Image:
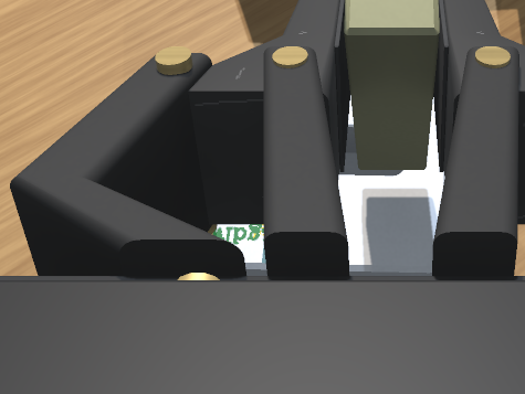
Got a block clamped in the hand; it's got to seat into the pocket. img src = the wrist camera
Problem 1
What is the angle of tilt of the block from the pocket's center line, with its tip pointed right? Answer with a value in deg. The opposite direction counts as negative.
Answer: 0.0
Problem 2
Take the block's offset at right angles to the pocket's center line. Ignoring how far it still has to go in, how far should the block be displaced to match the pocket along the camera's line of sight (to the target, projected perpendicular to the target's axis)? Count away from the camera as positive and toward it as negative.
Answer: +6 mm
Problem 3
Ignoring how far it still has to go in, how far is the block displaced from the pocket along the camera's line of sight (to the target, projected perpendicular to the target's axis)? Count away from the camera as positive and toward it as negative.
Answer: -6 mm
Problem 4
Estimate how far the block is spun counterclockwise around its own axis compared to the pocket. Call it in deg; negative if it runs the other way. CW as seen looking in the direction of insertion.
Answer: 1.1
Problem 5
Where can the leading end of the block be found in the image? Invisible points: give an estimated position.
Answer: (392, 155)
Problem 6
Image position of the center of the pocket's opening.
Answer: (364, 150)
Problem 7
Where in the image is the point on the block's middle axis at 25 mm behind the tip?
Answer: (392, 104)
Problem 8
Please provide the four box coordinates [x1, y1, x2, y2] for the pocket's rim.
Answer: [322, 126, 405, 175]
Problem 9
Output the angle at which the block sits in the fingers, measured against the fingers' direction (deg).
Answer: 62.3
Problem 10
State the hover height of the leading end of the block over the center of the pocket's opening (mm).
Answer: 10
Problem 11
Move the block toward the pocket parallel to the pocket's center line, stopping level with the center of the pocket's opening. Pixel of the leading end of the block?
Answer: (392, 171)
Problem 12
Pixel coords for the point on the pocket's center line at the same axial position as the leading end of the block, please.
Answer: (363, 132)
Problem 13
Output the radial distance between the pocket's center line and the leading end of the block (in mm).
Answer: 8
